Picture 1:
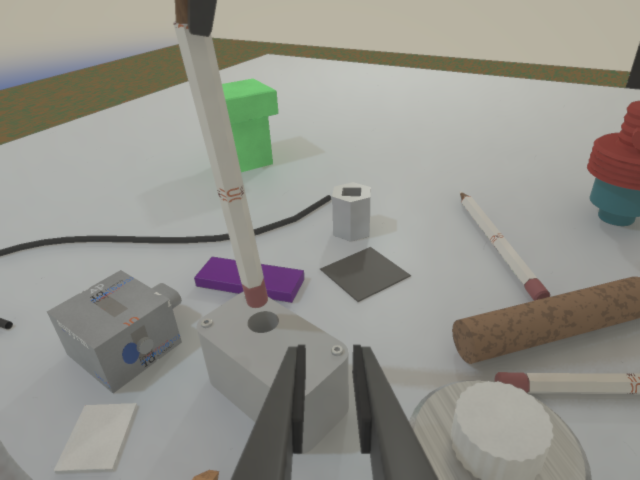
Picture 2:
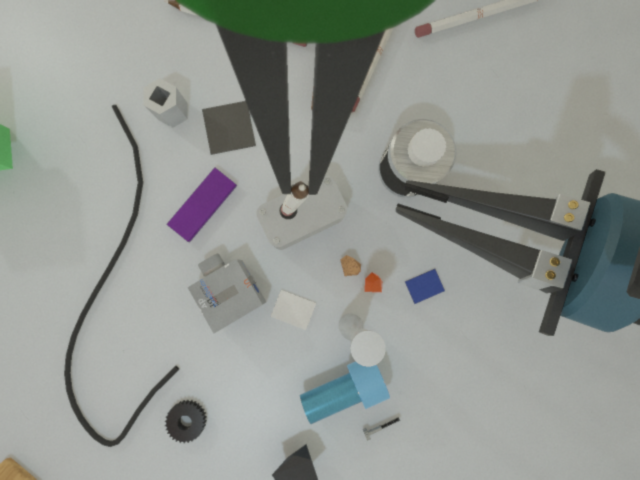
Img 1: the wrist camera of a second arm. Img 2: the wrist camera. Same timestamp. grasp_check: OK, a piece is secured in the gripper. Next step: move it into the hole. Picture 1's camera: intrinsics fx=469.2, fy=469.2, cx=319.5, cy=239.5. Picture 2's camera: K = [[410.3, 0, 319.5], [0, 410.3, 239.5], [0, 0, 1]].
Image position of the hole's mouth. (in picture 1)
[263, 321]
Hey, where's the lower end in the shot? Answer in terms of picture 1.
[257, 301]
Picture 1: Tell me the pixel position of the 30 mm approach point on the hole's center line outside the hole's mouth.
[255, 268]
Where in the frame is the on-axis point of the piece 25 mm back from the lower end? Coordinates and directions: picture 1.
[247, 259]
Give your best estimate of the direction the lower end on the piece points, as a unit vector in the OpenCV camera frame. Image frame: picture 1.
[0.07, 0.76, 0.65]
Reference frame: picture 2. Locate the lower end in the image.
[287, 209]
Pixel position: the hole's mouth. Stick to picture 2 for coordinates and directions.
[288, 210]
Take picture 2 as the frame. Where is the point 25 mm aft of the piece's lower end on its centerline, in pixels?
[289, 206]
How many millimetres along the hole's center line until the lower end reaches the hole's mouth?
12.3 mm
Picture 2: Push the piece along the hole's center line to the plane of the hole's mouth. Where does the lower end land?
[288, 211]
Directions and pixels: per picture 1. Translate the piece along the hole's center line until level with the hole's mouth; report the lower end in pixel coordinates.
[260, 322]
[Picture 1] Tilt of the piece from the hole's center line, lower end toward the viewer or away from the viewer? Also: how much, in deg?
6.9 deg away
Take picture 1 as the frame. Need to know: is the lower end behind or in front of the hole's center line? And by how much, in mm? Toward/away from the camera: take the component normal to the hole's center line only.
0.1 mm in front
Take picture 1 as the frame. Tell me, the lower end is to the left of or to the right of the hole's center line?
Left
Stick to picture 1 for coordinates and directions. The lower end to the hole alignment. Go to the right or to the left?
Right
